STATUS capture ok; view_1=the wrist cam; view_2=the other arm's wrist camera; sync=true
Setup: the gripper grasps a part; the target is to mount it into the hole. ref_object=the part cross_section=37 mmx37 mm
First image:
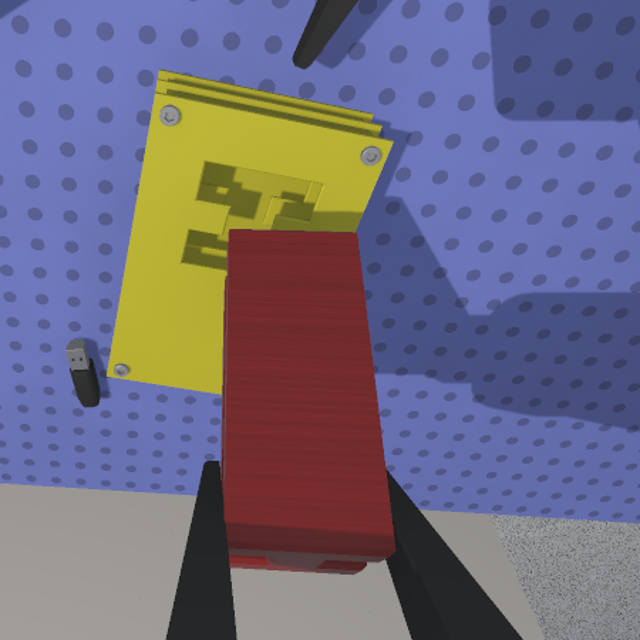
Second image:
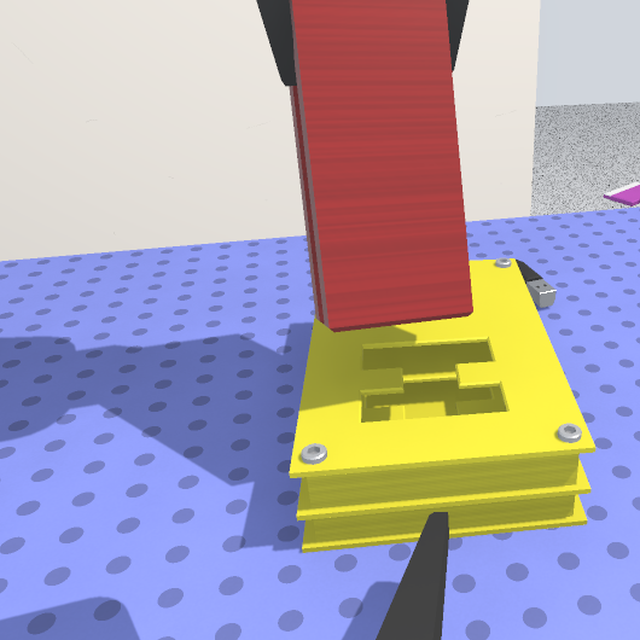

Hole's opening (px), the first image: (249, 226)
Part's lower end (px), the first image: (284, 263)
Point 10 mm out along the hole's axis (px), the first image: (251, 241)
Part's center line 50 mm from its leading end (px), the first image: (290, 414)
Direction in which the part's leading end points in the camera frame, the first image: [0.06, -0.86, 0.51]
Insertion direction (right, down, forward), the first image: [0.02, -0.58, 0.81]
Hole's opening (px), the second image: (430, 375)
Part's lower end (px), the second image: (390, 319)
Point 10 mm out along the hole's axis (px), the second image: (429, 345)
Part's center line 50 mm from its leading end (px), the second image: (371, 135)
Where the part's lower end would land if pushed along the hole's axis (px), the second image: (394, 375)
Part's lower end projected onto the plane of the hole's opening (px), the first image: (277, 234)

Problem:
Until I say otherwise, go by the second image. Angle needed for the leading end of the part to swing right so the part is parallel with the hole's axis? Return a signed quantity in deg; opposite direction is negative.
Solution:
-2.8

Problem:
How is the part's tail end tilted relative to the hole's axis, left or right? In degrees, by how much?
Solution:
Left, 2.8°

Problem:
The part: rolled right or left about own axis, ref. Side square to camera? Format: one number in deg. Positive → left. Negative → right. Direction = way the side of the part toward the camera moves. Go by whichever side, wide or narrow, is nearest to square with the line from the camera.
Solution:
-10.4

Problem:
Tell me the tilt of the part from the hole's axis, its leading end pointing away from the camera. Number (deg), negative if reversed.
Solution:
-23.6

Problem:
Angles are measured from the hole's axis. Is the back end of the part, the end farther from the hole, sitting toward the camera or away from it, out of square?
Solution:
Away from it

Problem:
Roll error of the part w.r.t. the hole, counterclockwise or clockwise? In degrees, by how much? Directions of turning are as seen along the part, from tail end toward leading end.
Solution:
Counterclockwise, 11.8°
